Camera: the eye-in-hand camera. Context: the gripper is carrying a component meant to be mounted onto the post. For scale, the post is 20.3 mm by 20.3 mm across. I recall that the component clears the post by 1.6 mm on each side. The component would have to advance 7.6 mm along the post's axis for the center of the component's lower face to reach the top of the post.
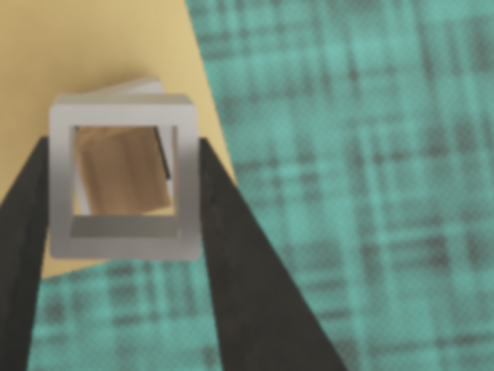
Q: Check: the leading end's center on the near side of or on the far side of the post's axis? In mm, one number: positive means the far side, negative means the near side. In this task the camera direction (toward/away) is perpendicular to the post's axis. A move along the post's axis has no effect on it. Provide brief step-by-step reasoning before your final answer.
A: Leading end at (123, 163), post at (122, 178)
Gap along the axis ≈ 7.6 mm
Pushed straight on, it lands at (123, 153)
Its miss has a component of 24.5 px to the near side
Scale that way ≈ 4.13 px/mm
Offset = 24.5 / 4.13 = 5.9 mm
Answer: -5.9
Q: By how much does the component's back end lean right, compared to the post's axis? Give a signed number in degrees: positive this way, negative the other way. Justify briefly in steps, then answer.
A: Leading end at (123, 163)
10 mm back along its center line: (123, 178)
If it were straight, that would be at (123, 178)
The difference has a component of 0.7 px right
At about 4.56 px/mm, that's 0.7 / 4.56 = 0.2 mm
Its back end leans asin(0.2 / 10) = 1° that way, so its leading end points left
Answer: 1
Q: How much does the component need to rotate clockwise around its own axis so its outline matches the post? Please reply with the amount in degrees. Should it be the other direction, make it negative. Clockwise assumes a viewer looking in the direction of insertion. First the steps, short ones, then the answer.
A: Across its leading end, its midline runs from (55, 163) to (191, 163)
Matched to the post, that would run from (57, 181) to (189, 145)
So it's rolled about 15° clockwise
Answer: -15
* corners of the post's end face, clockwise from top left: (78, 151), (146, 133), (165, 204), (97, 222)
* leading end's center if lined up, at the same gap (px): (121, 189)
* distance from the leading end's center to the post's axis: 5.9 mm
